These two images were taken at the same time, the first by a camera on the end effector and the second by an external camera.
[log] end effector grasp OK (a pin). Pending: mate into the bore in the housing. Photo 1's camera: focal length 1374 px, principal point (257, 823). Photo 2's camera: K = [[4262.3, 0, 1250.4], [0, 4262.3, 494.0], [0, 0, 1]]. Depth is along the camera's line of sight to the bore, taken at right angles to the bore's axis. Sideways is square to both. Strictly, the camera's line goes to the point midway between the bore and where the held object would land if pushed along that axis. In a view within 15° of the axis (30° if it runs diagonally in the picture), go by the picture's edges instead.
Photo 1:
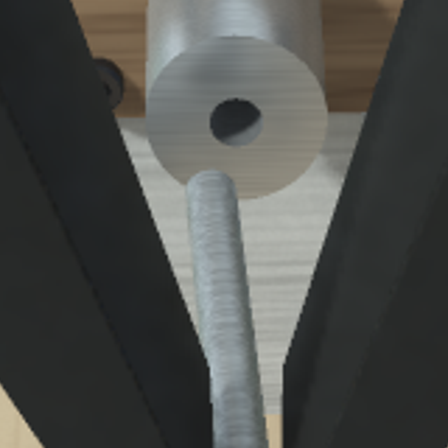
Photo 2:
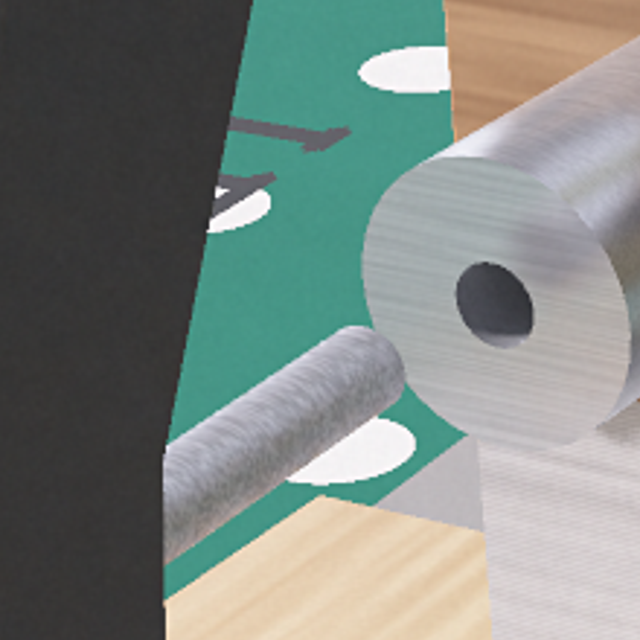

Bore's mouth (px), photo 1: (236, 123)
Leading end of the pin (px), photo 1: (210, 190)
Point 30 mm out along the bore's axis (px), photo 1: (240, 328)
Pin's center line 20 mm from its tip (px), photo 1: (225, 325)
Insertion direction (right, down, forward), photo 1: [-0.02, -0.90, 0.44]
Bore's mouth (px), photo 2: (494, 305)
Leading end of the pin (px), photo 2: (369, 365)
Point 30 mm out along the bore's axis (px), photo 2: (197, 497)
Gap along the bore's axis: 9.4 mm
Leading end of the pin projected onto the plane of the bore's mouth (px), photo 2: (456, 309)
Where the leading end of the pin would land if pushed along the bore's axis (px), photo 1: (209, 130)

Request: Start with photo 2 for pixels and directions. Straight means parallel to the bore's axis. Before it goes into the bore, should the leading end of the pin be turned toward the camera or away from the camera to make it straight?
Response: toward

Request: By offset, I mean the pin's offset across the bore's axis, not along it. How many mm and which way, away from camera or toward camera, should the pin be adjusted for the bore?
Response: 2.8 mm toward the camera.

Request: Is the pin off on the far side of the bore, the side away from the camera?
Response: Yes

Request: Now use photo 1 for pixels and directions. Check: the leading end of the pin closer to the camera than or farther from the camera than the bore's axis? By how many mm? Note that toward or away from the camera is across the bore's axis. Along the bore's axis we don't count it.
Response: 0.9 mm farther

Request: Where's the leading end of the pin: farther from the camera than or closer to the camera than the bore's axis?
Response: Farther

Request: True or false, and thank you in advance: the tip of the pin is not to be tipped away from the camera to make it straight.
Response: True
